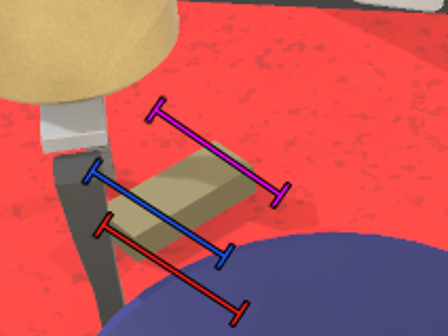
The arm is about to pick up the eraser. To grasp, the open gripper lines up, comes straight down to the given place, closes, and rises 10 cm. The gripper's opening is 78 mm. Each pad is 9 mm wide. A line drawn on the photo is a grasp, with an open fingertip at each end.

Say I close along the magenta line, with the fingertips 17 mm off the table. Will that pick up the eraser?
No.
